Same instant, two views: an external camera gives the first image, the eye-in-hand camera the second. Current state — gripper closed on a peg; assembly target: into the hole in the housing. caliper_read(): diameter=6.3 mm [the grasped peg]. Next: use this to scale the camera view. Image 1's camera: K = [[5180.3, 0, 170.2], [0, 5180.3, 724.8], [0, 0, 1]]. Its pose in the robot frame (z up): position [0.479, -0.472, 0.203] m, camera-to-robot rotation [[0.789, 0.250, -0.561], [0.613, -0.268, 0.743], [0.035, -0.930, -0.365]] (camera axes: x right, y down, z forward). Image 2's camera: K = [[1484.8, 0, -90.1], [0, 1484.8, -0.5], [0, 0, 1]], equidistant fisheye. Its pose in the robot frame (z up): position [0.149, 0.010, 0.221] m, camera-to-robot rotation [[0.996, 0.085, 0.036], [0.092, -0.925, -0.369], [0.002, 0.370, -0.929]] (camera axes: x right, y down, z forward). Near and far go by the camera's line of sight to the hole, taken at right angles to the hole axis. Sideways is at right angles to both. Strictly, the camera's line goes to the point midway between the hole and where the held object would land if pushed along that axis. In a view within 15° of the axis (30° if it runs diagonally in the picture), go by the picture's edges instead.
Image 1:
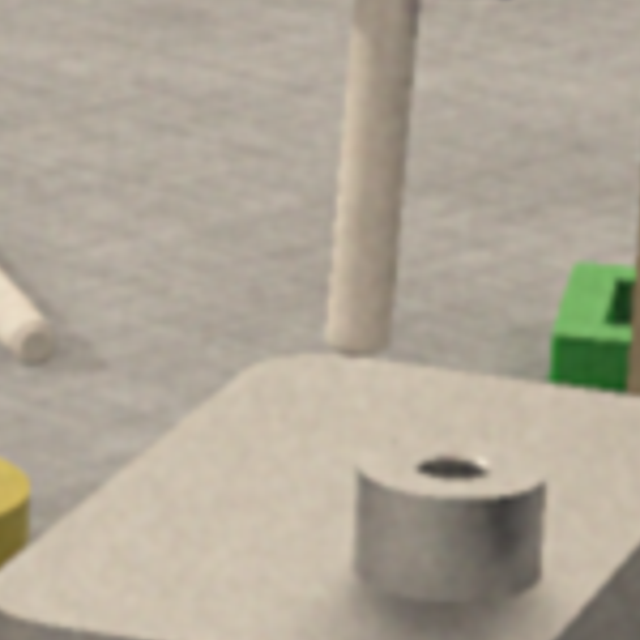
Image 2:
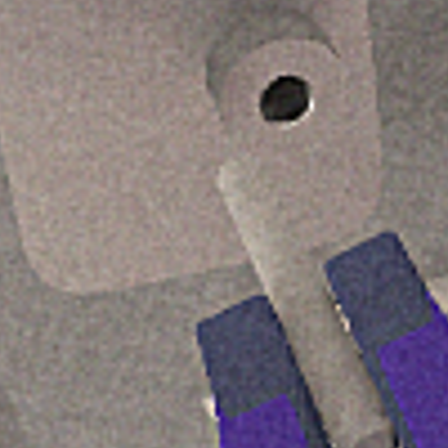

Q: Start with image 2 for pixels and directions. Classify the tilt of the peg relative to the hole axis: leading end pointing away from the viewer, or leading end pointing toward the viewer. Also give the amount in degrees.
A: 3° away
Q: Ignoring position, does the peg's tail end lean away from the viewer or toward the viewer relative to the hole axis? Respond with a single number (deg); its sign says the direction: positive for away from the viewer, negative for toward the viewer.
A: -3
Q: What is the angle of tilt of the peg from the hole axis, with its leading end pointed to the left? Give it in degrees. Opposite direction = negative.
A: 2
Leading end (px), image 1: [357, 353]
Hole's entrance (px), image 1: [452, 467]
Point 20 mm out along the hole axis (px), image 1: [463, 270]
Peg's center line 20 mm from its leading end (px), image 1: [374, 152]
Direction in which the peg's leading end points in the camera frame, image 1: [-0.07, 0.95, 0.32]
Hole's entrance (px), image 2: [286, 101]
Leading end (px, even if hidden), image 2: [239, 173]
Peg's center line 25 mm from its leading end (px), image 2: [283, 265]
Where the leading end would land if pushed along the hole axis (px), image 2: [223, 134]
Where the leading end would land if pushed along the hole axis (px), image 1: [351, 462]
